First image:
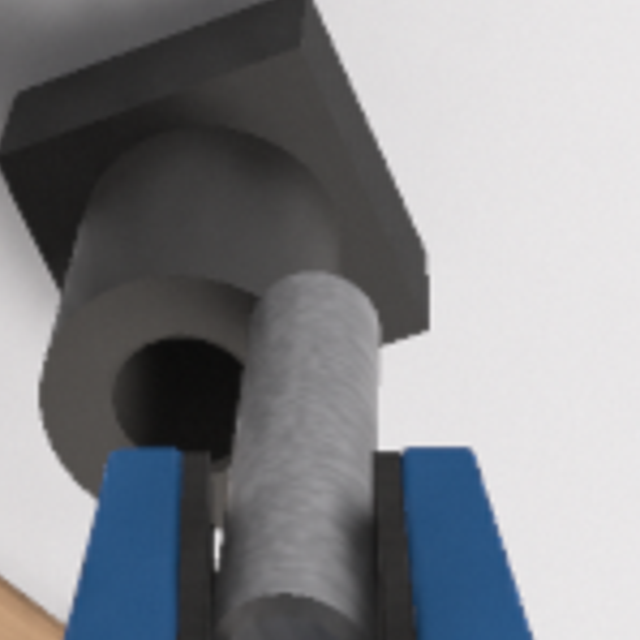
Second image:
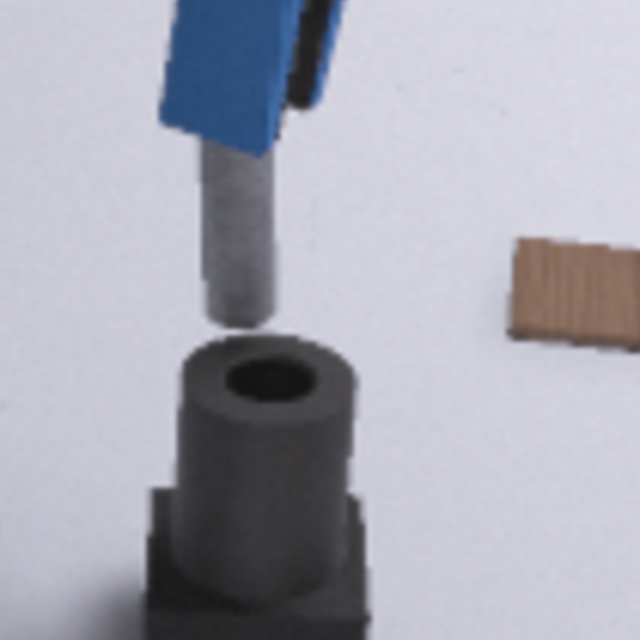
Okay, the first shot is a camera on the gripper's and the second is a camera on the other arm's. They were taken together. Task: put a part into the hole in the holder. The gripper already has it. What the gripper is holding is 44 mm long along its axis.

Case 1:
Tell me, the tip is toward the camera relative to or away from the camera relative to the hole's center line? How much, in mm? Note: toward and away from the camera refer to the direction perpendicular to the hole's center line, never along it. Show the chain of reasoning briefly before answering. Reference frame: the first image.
The first image: tip at (315, 326), hole at (184, 406)
The second image: tip at (240, 316), hole at (269, 377)
Let g be the gap along the axis, d the offset away from the first image's camera, and s the offset to the right in the first image
s ≈ 8.4 mm
In the first image it looks -6.9 mm out along the axis: 0.53 g + 0.85 d - 0.04 s = -6.9
In the second image it looks 7.1 mm out along the axis: 0.86 g - 0.23 d + 0.46 s = 7.1
Solving: g = 1.5 mm, d = -8.6 mm
So: toward, 8.6 mm

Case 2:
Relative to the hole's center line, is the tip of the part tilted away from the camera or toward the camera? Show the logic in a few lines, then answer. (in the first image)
If it were straight, the part would be seen about 30° from end-on
It's seen about 25° from end-on
Its back end leans 30 - 25 = 5° toward the camera, so its tip points away from the camera
So: away
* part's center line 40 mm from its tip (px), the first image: (291, 638)
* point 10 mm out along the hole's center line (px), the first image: (172, 484)
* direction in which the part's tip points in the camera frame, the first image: [0.14, -0.27, 0.95]
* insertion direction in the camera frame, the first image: [0.14, -0.36, 0.92]
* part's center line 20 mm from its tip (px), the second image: (236, 167)
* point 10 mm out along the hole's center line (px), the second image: (274, 303)
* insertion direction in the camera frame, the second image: [-0.08, 0.88, 0.46]
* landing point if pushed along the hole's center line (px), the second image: (239, 327)
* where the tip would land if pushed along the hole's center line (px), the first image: (315, 316)

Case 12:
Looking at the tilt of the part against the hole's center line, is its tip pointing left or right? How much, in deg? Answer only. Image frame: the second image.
right, 5°

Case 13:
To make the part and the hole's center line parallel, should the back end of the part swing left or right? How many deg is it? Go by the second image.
right, 5°
